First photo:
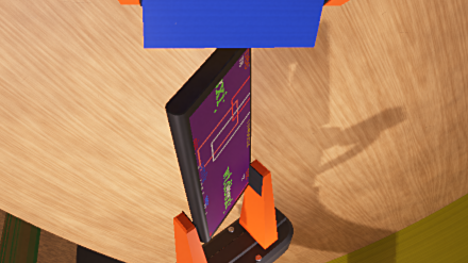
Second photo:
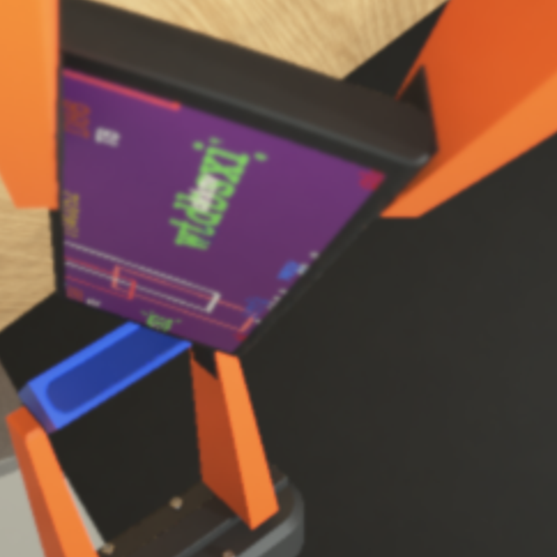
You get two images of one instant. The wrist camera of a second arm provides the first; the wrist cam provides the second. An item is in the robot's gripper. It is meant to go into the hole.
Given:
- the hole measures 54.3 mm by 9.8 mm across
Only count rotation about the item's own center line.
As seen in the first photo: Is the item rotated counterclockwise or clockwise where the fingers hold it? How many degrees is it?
18.6° counterclockwise

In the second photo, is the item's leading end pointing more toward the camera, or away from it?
Away

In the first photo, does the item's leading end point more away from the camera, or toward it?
Toward

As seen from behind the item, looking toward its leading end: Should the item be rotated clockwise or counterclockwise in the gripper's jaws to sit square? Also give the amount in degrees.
18.6° counterclockwise
